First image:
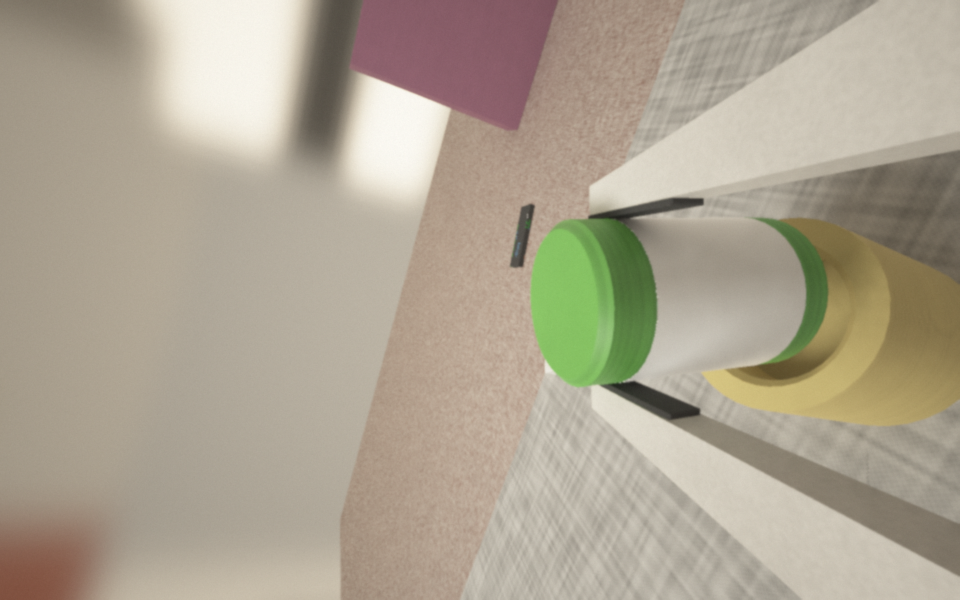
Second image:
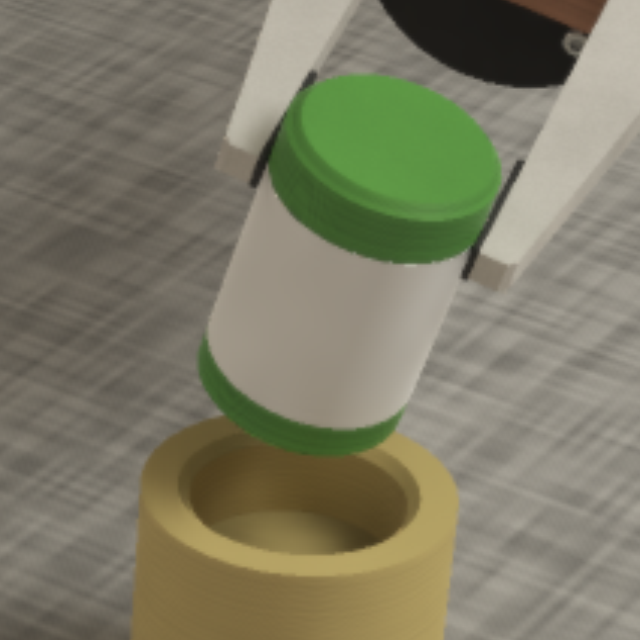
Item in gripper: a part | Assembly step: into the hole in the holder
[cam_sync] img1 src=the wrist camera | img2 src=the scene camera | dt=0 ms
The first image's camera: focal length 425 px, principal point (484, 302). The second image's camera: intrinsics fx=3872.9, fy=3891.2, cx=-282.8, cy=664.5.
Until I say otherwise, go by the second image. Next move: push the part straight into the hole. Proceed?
No. Tilt the part's rear end 13 degrees to the left and 10 degrees away from the viewer, pivoting on its leading end. Shift the part 1.9 mm to the right and 7.5 mm toward the viewer. Then guide it straight in.
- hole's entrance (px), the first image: (767, 312)
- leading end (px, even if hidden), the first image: (758, 290)
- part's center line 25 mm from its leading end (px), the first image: (675, 296)
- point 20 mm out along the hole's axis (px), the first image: (718, 298)
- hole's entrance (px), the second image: (298, 489)
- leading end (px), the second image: (296, 390)
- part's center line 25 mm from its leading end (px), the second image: (340, 279)
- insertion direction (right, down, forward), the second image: [0.01, 0.83, 0.56]
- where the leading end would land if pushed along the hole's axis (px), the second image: (289, 466)
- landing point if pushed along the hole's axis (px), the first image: (795, 301)

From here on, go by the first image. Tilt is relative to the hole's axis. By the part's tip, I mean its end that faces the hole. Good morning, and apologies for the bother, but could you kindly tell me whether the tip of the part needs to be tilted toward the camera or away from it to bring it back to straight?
Away

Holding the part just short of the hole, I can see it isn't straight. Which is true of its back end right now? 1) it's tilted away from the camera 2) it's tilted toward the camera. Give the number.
1
